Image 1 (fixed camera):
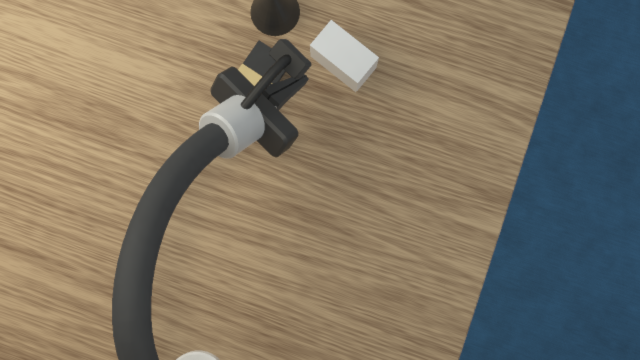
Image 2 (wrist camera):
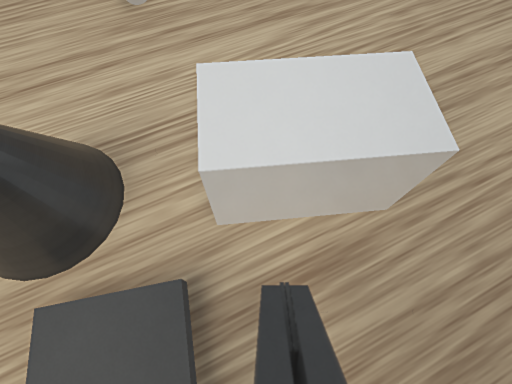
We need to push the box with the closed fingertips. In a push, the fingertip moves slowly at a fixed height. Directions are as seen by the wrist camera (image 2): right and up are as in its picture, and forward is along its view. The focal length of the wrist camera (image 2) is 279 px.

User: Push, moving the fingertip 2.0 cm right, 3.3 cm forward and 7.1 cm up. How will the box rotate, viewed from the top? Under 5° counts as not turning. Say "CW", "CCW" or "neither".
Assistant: neither

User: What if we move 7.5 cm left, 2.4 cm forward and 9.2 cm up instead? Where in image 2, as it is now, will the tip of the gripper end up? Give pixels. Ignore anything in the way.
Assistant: [87, 44]
